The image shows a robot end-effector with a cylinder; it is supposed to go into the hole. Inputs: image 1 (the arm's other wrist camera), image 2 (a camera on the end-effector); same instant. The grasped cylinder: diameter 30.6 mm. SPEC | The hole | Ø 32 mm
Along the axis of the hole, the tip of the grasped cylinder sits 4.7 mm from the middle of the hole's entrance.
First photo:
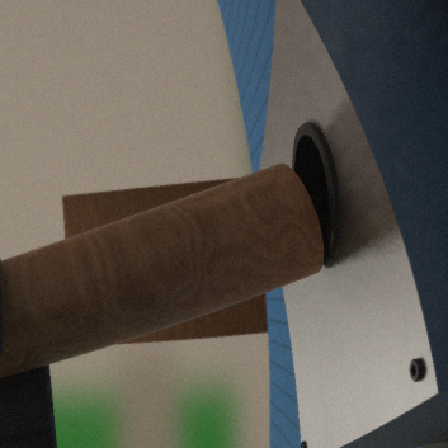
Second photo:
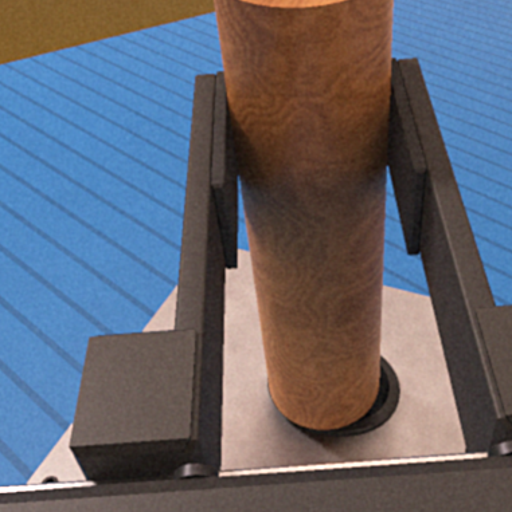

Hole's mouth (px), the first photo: (310, 194)
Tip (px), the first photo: (297, 218)
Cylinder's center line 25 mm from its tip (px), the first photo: (213, 249)
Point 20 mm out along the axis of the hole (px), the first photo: (240, 201)
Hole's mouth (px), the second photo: (334, 379)
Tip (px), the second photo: (323, 379)
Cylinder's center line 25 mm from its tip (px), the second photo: (320, 324)
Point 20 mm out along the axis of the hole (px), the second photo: (341, 326)
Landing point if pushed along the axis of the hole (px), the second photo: (321, 392)
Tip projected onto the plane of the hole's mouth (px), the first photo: (313, 216)

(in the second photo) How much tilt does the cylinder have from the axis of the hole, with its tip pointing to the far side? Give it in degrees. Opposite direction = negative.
13

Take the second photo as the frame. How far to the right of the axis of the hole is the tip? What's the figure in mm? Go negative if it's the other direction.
-3

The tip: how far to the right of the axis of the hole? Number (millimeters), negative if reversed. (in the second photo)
-3

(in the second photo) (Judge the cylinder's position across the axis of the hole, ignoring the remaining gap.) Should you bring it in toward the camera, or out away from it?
Out away from it

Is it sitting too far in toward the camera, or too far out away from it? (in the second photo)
Too far in toward the camera

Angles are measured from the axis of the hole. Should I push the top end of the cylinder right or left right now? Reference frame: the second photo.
Right

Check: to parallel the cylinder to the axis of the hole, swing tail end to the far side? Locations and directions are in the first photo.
Yes

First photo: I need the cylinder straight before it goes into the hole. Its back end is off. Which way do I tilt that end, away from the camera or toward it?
Away from the camera.

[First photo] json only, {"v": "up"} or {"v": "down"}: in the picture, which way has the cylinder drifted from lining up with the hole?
{"v": "down"}

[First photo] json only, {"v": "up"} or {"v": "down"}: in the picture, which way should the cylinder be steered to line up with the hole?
{"v": "up"}
